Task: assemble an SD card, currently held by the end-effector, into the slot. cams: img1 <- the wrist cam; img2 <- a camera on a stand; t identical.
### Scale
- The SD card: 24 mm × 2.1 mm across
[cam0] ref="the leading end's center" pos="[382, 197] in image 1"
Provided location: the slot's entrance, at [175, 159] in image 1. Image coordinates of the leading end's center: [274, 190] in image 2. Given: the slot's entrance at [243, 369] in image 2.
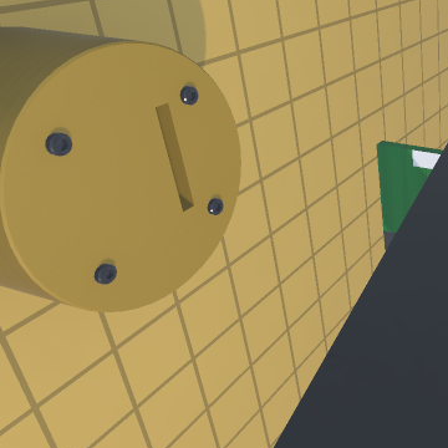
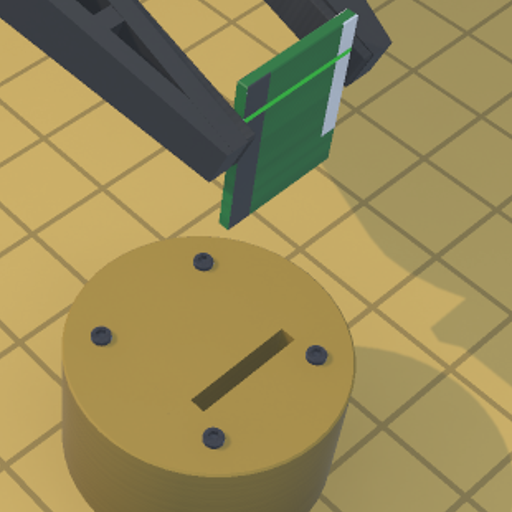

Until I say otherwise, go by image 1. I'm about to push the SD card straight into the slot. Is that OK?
Yes. It's lined up and straight, so slide it straight in.
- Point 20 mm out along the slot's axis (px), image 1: [249, 173]
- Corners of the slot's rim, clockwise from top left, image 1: [155, 107], [168, 102], [194, 205], [183, 212]
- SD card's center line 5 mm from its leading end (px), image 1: [405, 201]
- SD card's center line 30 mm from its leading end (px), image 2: [297, 56]
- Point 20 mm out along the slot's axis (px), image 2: [254, 307]
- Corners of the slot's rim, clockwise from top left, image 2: [190, 400], [281, 328], [294, 339], [203, 411]
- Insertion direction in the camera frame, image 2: [0.01, 0.64, 0.77]
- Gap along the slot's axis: 0.0521 m
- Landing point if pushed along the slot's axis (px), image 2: [243, 369]
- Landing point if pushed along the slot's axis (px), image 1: [175, 159]
